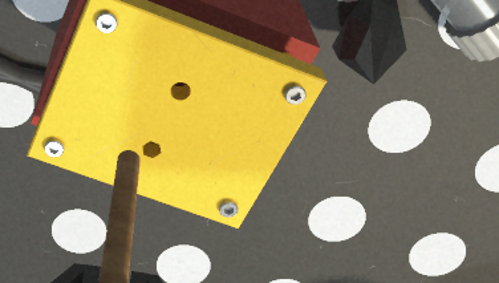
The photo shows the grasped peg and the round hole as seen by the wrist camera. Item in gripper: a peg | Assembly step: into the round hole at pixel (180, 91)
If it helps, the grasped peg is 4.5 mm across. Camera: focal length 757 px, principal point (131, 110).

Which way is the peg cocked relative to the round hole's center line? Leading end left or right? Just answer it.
right
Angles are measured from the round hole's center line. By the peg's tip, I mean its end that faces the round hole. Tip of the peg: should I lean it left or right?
Left.
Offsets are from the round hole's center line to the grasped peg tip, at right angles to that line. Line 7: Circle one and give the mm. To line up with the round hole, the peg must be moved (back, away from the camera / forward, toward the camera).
Back, away from the camera, 2 mm
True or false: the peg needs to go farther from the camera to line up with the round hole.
True
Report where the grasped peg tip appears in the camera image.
(128, 159)
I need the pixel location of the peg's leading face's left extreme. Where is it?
(117, 159)
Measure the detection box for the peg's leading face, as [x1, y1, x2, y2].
[117, 150, 140, 169]
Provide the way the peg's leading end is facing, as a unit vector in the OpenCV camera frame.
[0.07, -0.48, 0.87]
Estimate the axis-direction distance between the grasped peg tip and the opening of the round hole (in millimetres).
32
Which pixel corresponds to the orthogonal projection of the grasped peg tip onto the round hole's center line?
(184, 168)
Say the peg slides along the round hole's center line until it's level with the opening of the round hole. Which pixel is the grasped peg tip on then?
(133, 84)
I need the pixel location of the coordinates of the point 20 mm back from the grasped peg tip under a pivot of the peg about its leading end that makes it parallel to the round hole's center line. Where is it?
(125, 223)
